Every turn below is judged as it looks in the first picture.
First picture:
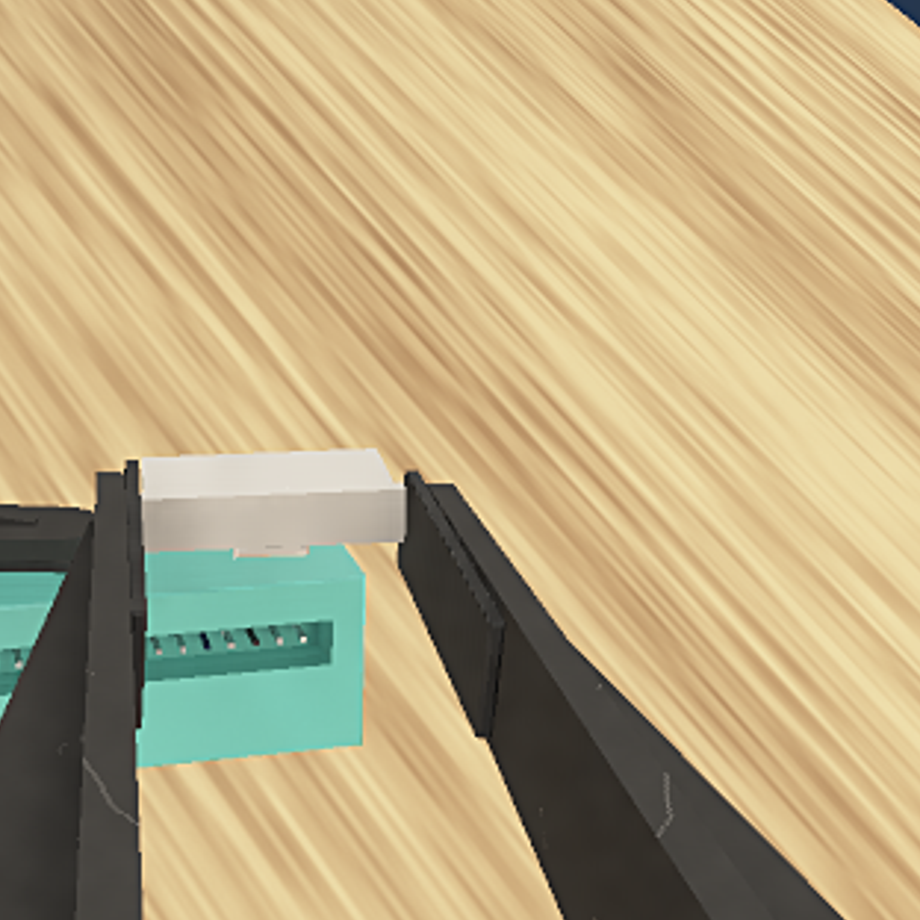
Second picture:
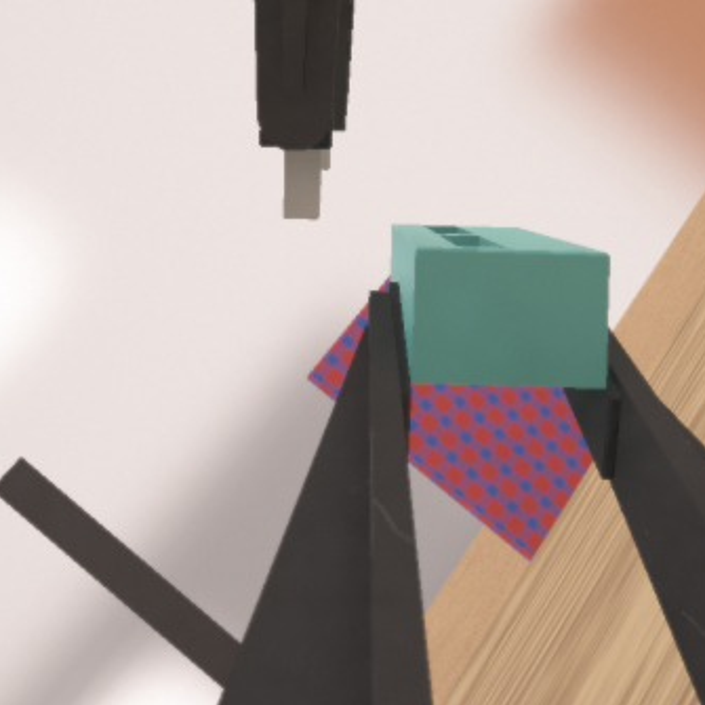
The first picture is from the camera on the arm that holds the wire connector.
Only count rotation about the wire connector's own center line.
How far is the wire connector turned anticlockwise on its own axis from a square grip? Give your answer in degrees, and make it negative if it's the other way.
4.5
